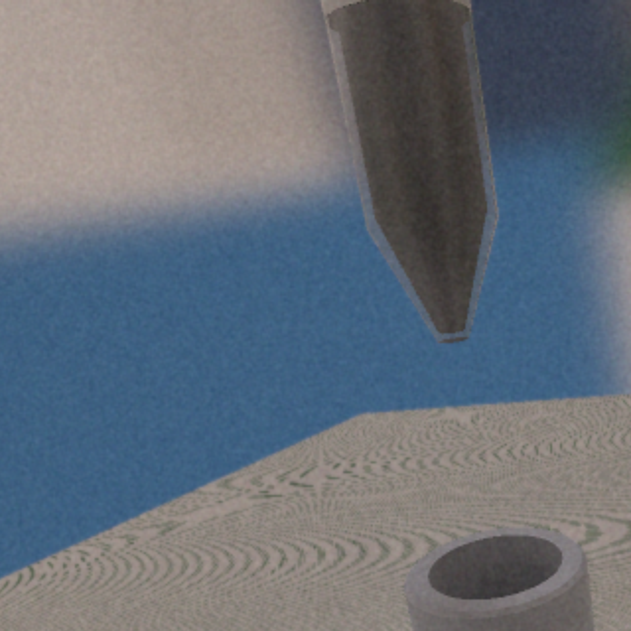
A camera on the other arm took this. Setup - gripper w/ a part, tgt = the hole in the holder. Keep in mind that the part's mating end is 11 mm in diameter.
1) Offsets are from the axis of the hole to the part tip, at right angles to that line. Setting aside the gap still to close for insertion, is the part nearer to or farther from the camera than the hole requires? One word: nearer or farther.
farther
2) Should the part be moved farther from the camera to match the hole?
No
